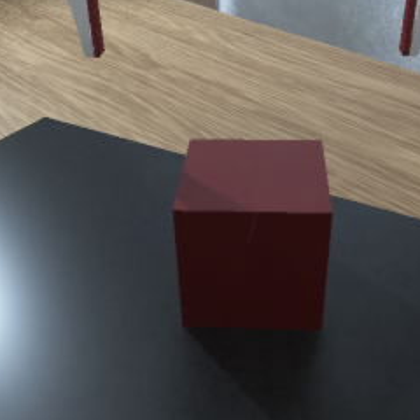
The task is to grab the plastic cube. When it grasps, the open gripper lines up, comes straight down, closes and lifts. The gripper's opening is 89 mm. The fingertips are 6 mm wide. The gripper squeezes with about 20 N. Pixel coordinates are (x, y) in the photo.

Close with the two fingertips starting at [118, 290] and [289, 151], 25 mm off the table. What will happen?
It's held firmly, and lifts cleanly.
